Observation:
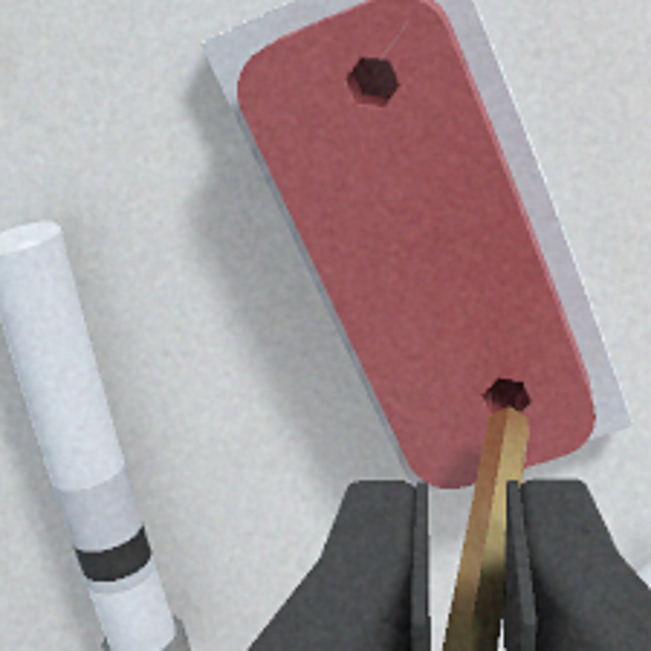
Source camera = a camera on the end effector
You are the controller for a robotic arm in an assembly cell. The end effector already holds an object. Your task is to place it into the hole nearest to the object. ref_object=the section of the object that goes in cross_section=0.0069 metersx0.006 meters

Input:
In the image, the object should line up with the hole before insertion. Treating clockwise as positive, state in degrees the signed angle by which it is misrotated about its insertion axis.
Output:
+21°

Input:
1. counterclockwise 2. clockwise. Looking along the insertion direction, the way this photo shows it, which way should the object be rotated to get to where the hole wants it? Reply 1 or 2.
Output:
1

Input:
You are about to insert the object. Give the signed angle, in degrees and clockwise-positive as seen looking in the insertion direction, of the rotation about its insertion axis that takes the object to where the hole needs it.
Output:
-21°

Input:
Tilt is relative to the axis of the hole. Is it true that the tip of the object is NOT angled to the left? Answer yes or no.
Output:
yes

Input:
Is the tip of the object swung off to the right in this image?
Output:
Yes.

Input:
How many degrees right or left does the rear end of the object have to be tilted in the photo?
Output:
5° right.

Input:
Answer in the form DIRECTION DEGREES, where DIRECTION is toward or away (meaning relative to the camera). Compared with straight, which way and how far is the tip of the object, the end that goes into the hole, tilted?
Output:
toward 2

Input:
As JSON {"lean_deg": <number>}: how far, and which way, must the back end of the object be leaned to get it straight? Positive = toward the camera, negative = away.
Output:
{"lean_deg": 2}

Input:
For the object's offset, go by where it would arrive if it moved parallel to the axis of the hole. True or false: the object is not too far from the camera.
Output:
False

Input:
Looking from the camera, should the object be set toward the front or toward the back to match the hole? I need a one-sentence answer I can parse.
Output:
It should be set toward the front.
